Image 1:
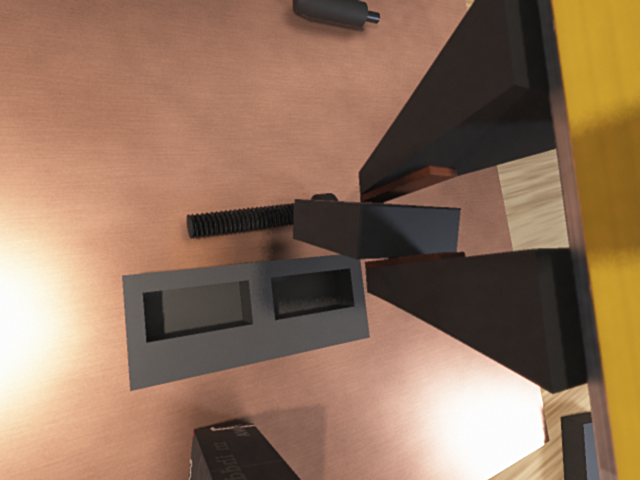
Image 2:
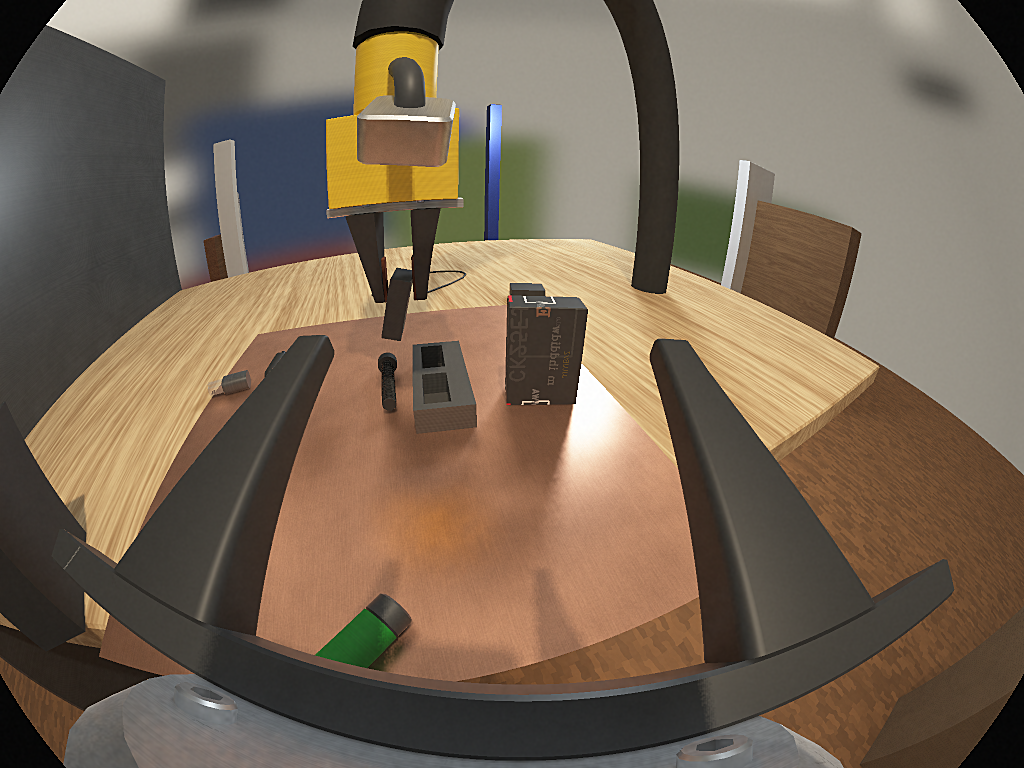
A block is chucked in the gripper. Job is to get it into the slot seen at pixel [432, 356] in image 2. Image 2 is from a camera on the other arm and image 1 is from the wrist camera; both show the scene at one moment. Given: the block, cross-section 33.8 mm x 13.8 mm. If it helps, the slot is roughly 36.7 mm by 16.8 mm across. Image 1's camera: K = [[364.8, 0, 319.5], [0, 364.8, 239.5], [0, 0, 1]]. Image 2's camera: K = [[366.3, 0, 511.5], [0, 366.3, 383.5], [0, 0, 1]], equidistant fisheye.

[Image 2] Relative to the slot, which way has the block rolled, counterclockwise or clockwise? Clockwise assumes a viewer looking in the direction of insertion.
Clockwise
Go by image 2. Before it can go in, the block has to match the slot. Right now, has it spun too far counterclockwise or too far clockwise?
clockwise
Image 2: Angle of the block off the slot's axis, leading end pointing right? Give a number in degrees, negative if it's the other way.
-14
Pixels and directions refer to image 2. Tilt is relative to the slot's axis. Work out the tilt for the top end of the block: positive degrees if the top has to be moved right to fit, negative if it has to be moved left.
-14°
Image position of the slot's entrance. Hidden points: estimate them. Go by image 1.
(314, 292)
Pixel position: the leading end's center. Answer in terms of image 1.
(335, 219)
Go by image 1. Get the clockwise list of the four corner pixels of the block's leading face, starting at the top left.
(295, 200), (373, 204), (371, 236), (293, 237)
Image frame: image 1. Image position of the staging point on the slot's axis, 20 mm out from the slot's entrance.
(338, 293)
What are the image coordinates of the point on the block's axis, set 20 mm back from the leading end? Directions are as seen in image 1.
(366, 224)
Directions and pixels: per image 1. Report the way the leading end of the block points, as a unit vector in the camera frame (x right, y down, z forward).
[-0.44, -0.13, 0.89]
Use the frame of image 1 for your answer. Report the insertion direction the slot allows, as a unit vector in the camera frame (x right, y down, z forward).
[-0.44, 0.12, 0.89]
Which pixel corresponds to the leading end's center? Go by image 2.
(393, 330)
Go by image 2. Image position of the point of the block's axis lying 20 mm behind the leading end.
(397, 304)
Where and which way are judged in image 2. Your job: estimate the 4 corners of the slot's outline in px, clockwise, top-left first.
(420, 346), (441, 345), (445, 366), (421, 368)
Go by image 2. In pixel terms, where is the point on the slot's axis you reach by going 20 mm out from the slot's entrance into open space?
(430, 331)
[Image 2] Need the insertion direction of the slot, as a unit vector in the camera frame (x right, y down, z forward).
[-0.03, 0.86, 0.51]
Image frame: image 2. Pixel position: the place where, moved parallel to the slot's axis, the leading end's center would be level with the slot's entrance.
(397, 358)
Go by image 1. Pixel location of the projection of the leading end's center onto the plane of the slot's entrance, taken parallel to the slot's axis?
(309, 228)
